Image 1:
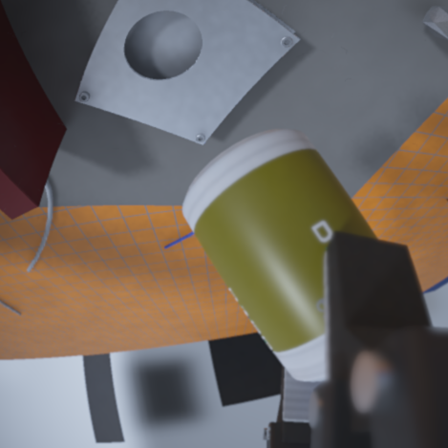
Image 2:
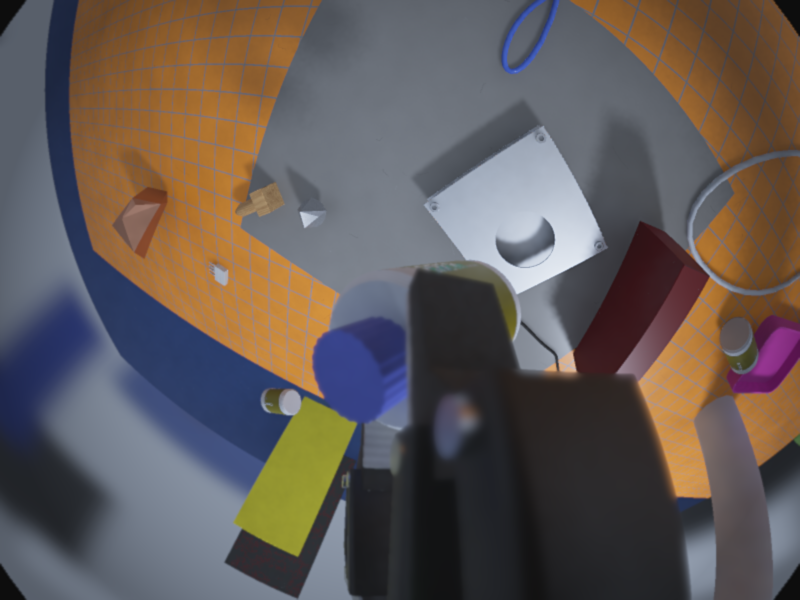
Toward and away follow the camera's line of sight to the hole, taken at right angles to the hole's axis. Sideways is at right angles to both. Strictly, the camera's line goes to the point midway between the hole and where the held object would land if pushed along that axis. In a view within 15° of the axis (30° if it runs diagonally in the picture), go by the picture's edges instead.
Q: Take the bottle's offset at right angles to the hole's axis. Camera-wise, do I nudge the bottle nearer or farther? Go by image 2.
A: farther
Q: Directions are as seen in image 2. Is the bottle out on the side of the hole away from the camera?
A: No
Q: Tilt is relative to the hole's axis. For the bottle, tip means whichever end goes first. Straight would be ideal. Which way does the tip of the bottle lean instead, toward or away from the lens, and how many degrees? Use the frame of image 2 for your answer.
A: Away from the lens, 26°
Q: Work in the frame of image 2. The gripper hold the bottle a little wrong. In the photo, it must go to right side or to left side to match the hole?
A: Right side
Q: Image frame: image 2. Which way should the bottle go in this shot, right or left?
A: It should go right.
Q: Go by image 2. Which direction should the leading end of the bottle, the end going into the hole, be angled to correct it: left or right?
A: left
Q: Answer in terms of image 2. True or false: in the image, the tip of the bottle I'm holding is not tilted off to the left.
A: True
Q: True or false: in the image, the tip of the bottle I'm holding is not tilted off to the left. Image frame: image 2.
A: True
